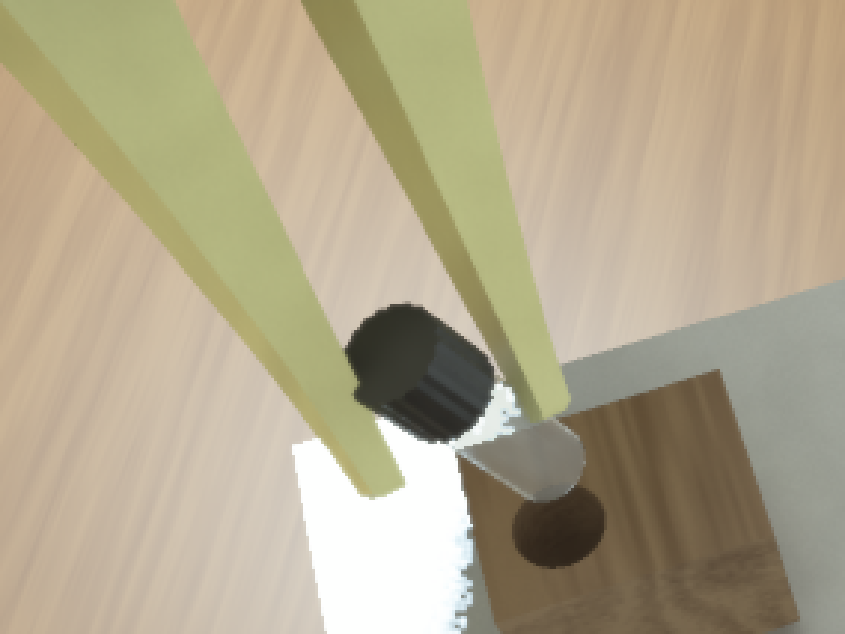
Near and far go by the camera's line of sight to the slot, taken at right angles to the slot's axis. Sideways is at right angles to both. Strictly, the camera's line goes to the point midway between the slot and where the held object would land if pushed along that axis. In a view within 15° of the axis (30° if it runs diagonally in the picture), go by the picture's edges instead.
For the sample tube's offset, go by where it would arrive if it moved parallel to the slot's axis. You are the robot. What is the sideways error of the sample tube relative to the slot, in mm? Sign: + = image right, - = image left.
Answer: +3.2 mm

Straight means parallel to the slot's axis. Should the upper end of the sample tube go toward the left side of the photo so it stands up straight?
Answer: No

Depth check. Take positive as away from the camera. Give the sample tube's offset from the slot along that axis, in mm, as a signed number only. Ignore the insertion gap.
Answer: +2.6

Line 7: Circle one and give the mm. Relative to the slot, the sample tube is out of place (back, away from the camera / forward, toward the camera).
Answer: Back, away from the camera, 2.6 mm

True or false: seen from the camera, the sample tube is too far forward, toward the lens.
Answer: False
